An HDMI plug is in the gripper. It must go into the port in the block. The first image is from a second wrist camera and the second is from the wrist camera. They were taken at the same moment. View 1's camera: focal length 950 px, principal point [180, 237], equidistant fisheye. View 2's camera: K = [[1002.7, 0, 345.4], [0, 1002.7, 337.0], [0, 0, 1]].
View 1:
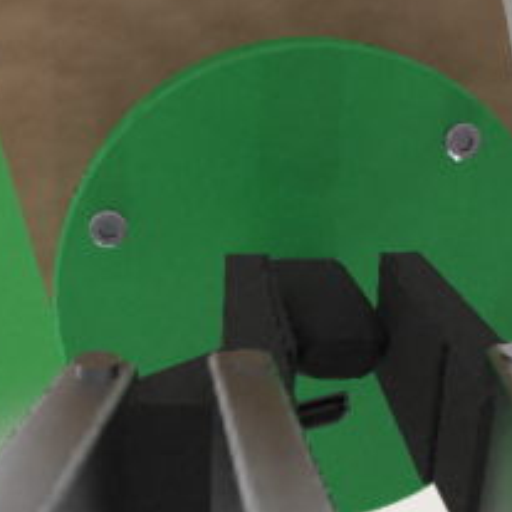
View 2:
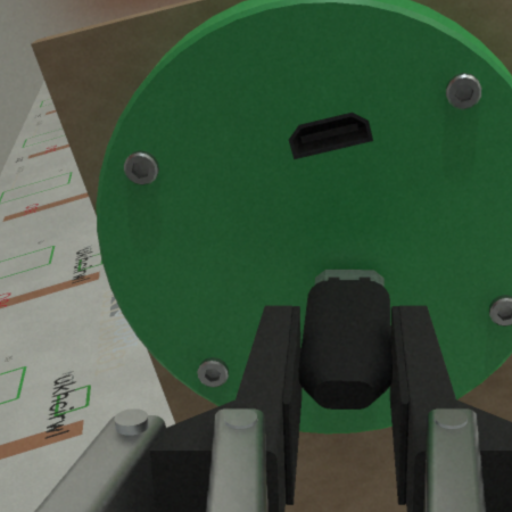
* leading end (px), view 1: [294, 269]
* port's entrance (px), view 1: [309, 414]
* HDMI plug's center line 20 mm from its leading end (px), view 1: [313, 304]
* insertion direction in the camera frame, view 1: [-0.01, -0.28, 0.96]
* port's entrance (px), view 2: [329, 134]
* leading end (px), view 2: [349, 279]
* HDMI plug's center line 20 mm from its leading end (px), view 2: [347, 326]
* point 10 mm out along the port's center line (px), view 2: [328, 150]
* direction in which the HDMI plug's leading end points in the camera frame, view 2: [0.02, -0.50, 0.87]
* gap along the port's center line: 1.9 mm
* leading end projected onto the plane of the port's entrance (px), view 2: [349, 275]
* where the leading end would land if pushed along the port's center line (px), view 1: [293, 265]
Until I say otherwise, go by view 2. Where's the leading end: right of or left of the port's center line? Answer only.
right
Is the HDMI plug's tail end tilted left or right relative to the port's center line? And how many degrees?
1 degree left
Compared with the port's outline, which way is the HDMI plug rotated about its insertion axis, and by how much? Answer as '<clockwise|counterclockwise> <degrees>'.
clockwise 14
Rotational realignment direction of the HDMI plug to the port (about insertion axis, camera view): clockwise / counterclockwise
counterclockwise
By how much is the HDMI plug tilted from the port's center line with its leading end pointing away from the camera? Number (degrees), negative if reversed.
-2
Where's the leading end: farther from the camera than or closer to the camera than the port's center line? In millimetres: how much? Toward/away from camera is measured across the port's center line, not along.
29.5 mm farther
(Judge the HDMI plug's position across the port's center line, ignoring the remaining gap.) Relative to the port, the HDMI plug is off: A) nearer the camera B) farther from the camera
B
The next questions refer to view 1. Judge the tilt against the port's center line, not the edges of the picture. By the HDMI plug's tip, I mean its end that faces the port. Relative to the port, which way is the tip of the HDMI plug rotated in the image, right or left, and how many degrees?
Left, 2 degrees
